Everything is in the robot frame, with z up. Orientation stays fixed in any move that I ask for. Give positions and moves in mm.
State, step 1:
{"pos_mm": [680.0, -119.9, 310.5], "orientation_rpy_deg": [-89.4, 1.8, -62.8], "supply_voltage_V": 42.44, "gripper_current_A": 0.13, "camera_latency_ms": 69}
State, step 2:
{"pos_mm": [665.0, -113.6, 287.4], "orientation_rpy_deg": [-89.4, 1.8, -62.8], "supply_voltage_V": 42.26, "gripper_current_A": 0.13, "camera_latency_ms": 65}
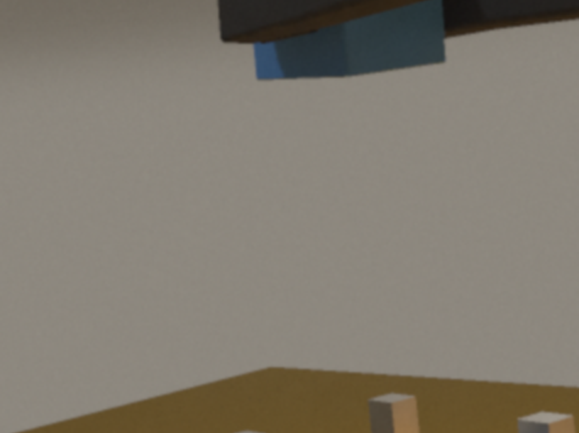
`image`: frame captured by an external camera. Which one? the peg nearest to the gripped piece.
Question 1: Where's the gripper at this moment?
[665.0, -113.6, 287.4]

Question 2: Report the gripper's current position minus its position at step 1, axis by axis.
[-15.0, 6.3, -23.1]
